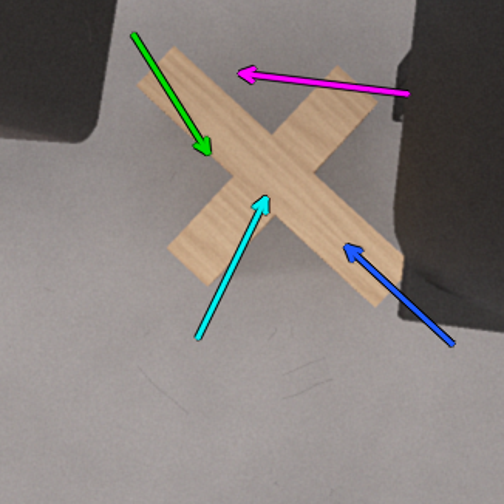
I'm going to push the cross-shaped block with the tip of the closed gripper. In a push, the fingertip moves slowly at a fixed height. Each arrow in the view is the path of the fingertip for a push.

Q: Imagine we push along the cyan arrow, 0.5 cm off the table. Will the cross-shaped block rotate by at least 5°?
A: Yes
